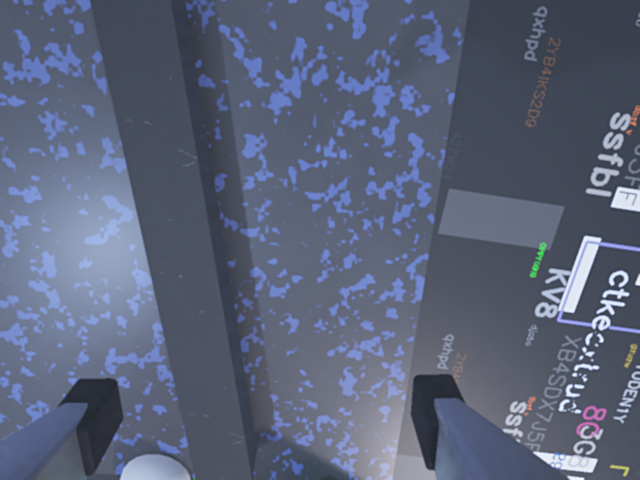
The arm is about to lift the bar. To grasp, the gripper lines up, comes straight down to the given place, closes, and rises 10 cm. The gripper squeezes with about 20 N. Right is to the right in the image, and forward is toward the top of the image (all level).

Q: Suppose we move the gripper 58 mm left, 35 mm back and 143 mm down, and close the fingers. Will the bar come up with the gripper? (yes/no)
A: yes

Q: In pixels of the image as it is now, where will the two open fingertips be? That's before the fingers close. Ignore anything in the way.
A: (121, 277) and (242, 276)

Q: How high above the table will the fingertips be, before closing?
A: 22 mm

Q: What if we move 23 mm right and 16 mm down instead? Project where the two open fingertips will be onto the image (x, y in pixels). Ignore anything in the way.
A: (239, 357) and (491, 354)

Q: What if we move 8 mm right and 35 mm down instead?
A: (196, 319) and (415, 316)

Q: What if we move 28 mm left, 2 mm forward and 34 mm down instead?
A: (65, 315) and (288, 313)

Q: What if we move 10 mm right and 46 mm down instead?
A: (210, 301) and (413, 299)

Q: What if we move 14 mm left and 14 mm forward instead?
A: (44, 343) and (348, 340)

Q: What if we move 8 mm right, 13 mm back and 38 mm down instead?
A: (200, 352) and (409, 349)

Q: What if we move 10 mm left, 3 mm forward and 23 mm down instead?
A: (113, 330) and (355, 328)

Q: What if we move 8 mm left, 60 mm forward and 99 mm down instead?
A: (178, 87) and (347, 87)
